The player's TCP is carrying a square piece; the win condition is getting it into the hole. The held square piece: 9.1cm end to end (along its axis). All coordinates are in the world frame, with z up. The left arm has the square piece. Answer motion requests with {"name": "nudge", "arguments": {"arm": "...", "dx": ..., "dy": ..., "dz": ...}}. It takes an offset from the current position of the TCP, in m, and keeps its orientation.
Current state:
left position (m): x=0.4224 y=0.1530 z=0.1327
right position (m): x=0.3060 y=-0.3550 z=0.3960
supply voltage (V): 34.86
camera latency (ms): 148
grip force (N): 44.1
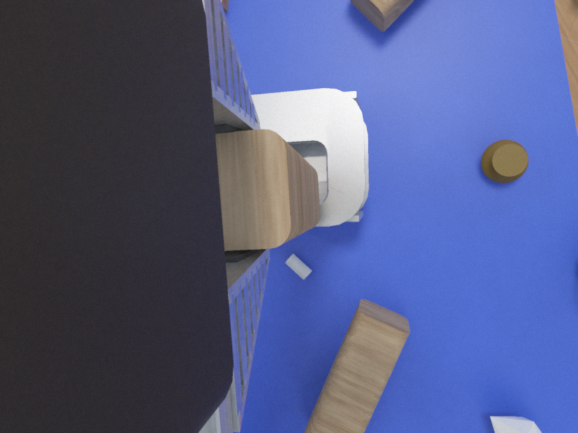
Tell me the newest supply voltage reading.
34.86 V
